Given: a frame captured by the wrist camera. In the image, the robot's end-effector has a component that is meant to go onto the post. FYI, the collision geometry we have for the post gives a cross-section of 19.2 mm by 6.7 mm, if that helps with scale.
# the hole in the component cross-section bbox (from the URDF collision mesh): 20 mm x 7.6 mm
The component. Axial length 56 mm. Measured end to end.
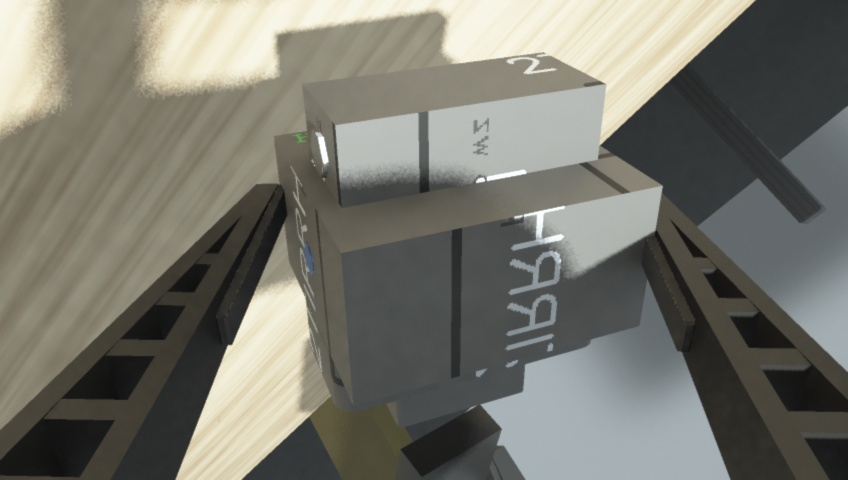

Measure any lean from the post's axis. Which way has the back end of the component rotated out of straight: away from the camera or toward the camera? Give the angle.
Away from the camera, 9°
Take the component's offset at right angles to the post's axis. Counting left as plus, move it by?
-2.3 mm
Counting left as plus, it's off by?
2.3 mm
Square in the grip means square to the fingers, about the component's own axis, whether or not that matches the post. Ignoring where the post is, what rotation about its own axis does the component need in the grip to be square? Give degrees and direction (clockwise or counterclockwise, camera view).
24° clockwise
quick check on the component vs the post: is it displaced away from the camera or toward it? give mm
away from the camera, 1.5 mm
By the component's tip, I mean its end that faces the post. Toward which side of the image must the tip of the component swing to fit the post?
Left
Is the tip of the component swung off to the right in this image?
Yes.
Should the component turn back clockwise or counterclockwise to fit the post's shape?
counterclockwise
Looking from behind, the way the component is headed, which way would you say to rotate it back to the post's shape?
Counterclockwise.
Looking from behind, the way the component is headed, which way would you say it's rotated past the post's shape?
Clockwise.
